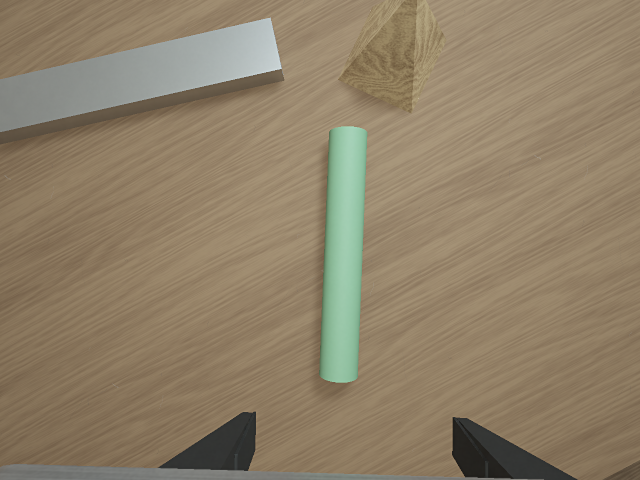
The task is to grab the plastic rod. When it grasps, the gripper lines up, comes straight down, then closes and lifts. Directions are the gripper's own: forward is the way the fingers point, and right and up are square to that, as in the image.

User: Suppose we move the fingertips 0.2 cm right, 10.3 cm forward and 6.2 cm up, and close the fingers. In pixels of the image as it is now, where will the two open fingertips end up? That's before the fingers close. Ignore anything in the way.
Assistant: [292, 253] and [399, 254]

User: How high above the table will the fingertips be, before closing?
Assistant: 2.5 cm

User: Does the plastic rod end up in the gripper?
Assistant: No
